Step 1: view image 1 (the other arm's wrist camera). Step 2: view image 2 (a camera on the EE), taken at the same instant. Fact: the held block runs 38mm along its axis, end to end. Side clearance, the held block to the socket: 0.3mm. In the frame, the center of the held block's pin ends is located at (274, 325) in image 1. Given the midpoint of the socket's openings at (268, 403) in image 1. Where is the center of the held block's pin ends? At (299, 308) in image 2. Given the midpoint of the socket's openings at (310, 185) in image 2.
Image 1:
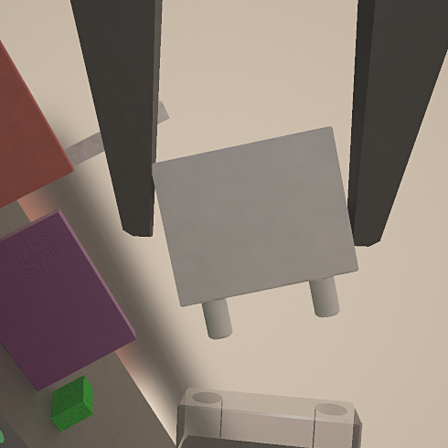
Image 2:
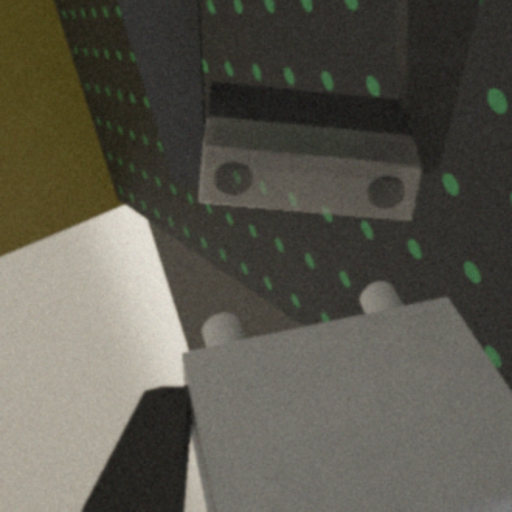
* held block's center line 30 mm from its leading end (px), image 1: (247, 188)
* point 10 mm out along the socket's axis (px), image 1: (271, 352)
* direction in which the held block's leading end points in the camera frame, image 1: [0.20, 0.98, 0.07]
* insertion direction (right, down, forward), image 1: [-0.04, 0.99, 0.10]
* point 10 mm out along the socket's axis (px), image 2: (314, 224)
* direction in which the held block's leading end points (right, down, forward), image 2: [-0.27, -0.41, 0.87]
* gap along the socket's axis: 12 mm
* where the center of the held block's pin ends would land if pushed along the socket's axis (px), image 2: (296, 256)
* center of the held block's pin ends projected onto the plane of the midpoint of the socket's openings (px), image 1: (271, 380)
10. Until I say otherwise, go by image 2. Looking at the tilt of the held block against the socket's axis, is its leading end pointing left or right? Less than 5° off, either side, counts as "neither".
left
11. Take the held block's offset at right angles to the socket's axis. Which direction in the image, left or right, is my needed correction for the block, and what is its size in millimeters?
Right, 3 mm
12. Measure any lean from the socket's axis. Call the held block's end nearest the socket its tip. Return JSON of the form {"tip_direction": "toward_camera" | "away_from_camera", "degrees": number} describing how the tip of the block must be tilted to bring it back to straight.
{"tip_direction": "away_from_camera", "degrees": 2}
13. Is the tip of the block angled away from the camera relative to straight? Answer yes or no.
no
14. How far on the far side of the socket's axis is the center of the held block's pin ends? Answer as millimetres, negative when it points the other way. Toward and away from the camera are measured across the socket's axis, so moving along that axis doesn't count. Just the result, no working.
13
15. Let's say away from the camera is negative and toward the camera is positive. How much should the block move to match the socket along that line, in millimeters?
+13 mm
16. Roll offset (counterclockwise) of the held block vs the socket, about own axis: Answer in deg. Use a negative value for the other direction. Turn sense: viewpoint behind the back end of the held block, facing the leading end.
8
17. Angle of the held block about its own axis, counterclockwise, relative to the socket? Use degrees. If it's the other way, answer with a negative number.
8
